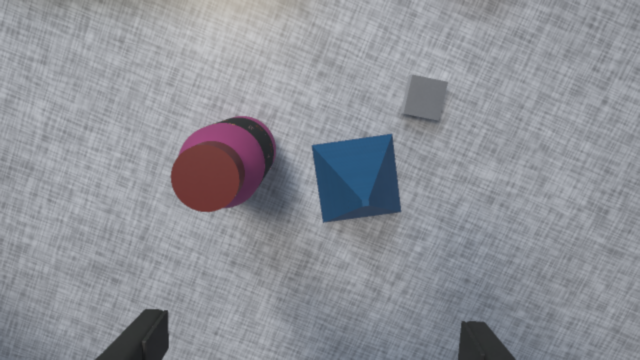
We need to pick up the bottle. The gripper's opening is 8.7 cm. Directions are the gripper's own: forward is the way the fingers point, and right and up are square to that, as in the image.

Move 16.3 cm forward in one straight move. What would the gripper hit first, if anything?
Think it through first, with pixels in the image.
Path of the gripper's tip: (314, 334) to (319, 204)
Height above the table: 15.7 cm to -0.6 cm
After 14.0 cm, a finger hits the pyramid at (394, 210).
Answer: The pyramid

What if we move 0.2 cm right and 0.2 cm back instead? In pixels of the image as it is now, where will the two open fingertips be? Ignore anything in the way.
(174, 332) and (468, 343)

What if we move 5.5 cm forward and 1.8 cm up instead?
(210, 221) and (426, 229)

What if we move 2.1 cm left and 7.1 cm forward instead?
(171, 248) and (368, 256)

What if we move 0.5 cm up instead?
(168, 314) and (460, 325)

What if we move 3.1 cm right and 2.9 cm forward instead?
(282, 292) and (525, 301)
